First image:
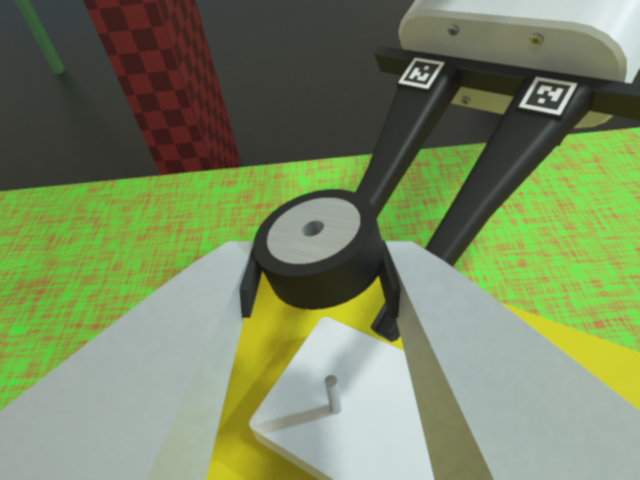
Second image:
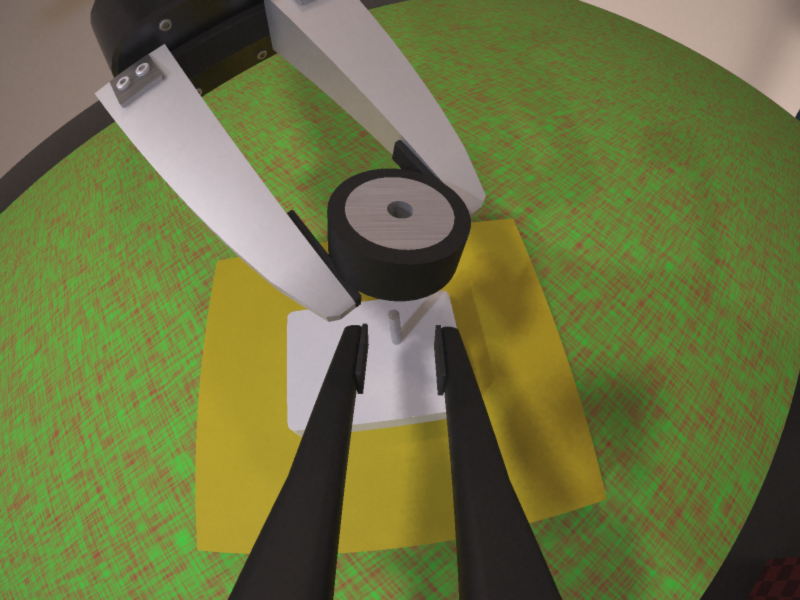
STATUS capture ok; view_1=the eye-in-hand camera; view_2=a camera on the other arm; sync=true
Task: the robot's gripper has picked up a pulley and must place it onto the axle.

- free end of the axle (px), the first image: (330, 380)
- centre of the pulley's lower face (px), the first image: (326, 264)
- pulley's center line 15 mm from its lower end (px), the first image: (312, 228)
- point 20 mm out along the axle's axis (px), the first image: (325, 353)
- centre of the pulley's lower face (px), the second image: (393, 249)
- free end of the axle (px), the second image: (393, 314)
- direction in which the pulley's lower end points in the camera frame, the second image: [-0.12, 0.58, 0.80]
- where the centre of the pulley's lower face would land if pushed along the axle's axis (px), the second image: (402, 337)
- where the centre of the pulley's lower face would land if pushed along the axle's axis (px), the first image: (339, 355)
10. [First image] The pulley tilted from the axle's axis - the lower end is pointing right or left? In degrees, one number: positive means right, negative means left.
10
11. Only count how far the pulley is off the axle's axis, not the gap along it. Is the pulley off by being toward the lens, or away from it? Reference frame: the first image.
Away from the lens, 10.0 mm.
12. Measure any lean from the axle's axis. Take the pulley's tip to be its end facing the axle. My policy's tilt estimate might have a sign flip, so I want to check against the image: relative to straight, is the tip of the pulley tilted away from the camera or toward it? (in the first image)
The tip is tilted toward the camera.
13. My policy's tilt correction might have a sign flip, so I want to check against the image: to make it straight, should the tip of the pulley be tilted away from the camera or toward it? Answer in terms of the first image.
The tip should be tilted away from the camera.
